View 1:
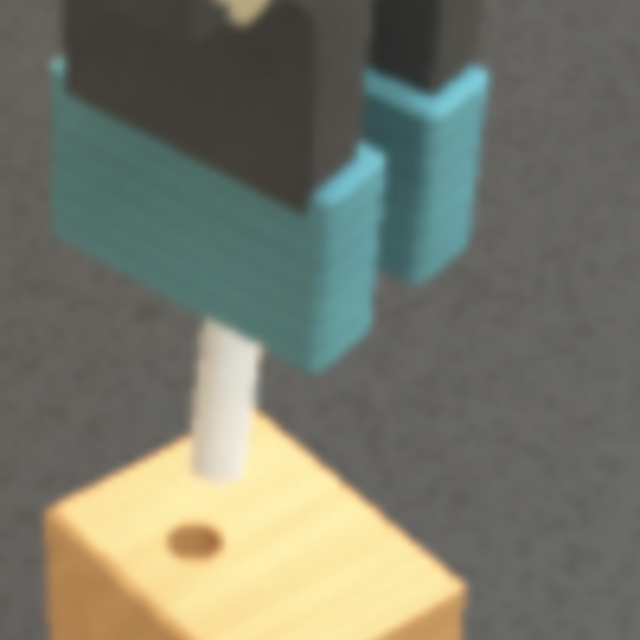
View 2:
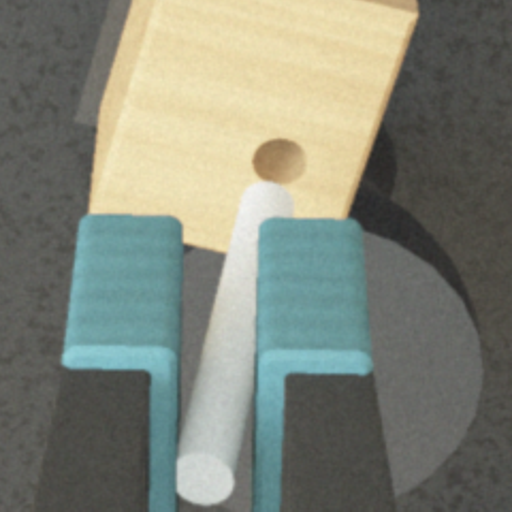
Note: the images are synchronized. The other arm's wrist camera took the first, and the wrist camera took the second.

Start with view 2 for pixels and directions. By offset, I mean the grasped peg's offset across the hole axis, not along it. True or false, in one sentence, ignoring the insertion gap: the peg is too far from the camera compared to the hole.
False, it is not too far from the camera.
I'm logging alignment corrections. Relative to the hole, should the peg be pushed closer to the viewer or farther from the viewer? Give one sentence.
It should be pushed farther from the viewer.
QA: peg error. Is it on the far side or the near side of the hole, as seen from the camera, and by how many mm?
Near side, 1.4 mm
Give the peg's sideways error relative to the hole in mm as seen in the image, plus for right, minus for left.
-1.1 mm
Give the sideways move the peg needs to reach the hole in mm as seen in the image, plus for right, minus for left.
+1.1 mm
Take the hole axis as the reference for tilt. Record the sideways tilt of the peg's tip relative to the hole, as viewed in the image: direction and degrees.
Right, 8°
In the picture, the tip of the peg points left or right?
right
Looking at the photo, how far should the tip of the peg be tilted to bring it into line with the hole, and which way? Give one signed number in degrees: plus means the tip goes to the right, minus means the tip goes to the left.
-8°
